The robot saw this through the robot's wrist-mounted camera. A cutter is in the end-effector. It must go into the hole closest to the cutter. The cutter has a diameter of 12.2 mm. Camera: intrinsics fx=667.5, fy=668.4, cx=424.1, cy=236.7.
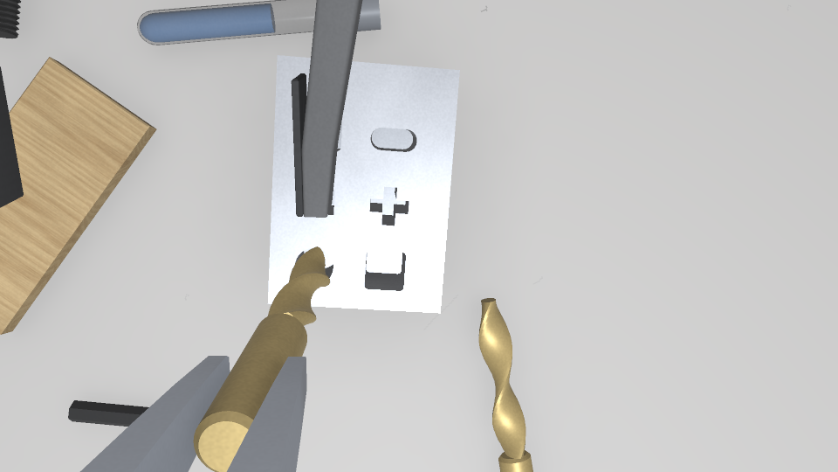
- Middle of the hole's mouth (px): [314, 266]
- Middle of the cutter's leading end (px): [316, 264]
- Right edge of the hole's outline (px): [333, 266]
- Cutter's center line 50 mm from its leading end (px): [288, 322]
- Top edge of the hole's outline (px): [313, 248]
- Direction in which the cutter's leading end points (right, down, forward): [-0.02, -0.25, 0.97]
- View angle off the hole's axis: 13.1°
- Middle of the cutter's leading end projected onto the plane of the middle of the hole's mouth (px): [318, 261]

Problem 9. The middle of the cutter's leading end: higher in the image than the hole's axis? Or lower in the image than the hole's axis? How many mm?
Higher, 1.9 mm

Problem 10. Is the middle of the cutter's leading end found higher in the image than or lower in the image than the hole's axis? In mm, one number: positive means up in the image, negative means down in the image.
1.9

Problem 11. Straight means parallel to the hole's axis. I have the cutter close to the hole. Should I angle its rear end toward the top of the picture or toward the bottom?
Top

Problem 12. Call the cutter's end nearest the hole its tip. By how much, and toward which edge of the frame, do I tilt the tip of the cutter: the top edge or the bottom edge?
4.9° toward the bottom edge

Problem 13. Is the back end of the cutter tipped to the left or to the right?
left

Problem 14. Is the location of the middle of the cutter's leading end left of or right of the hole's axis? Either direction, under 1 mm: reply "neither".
Right

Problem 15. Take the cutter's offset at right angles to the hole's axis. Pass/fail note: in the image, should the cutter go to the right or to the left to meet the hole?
To the left
